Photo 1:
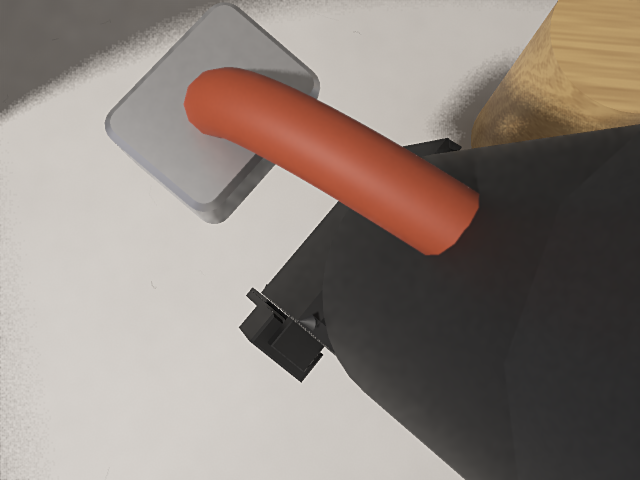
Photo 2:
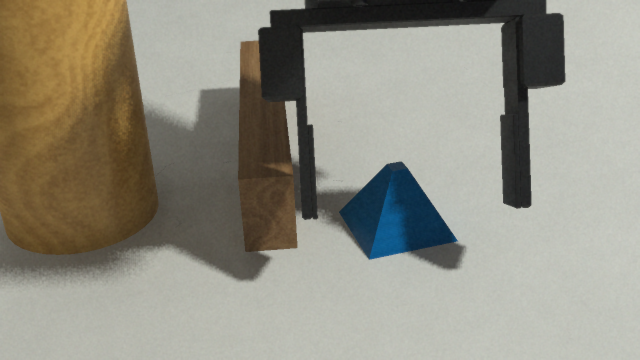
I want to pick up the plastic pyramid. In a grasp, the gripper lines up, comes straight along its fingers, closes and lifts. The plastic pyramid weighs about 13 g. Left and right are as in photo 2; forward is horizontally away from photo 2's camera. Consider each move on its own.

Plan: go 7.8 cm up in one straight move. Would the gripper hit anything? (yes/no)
no

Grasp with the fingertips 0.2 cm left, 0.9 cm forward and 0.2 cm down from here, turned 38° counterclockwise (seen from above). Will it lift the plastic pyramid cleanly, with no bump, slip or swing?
No.

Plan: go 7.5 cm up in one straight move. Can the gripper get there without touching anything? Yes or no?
Yes

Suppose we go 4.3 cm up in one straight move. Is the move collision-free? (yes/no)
yes
